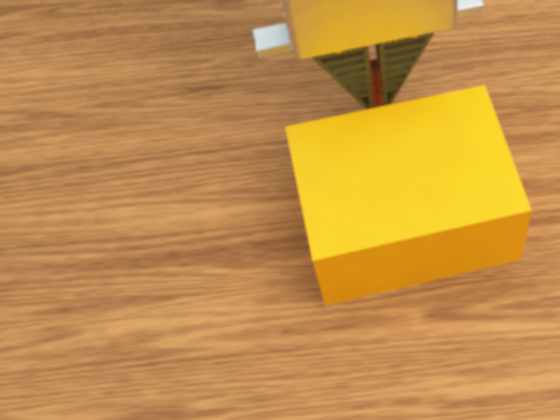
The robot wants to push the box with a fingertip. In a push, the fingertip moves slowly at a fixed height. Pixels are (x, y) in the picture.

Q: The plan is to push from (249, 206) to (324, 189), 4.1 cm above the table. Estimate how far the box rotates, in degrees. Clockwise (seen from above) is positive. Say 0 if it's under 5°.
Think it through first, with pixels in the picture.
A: In the picture, it goes mostly right.
The center of mass is at (405, 194). Projected to the push's height, it's at (404, 174).
The push's line passes through the center of mass.
Pushing right, through the center of mass, slides it with almost no turn.
Answer: 0
